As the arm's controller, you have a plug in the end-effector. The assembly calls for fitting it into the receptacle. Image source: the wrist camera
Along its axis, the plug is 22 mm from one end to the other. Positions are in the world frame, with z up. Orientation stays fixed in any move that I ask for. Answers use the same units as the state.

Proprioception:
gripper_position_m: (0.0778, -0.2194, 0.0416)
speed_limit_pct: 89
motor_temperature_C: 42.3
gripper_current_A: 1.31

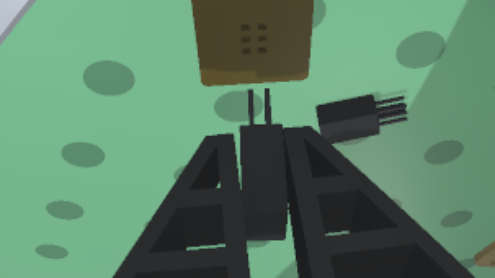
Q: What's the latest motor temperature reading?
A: 42.3 C
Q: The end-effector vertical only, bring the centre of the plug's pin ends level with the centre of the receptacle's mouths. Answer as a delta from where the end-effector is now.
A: (0.0000, 0.0000, -0.0071)
